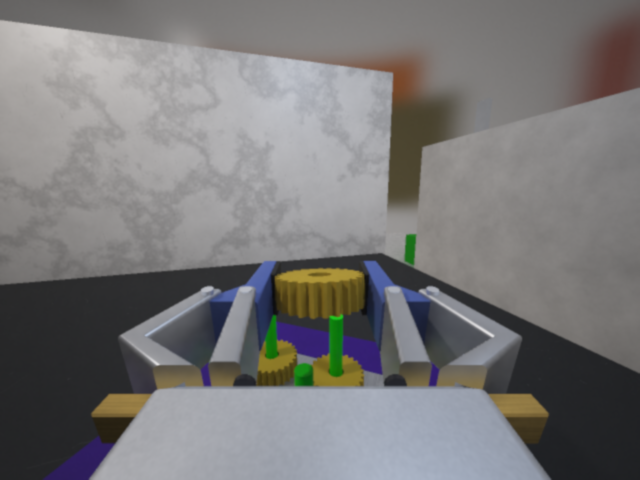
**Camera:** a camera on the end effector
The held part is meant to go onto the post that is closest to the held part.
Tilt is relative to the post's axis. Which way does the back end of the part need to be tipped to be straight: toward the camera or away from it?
The back end needs to be tipped toward the camera.
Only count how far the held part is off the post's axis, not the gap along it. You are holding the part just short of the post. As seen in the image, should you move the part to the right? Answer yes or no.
No
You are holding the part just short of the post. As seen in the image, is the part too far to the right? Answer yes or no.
Yes
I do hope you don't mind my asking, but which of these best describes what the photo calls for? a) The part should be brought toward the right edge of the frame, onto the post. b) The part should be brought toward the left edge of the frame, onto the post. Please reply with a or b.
b
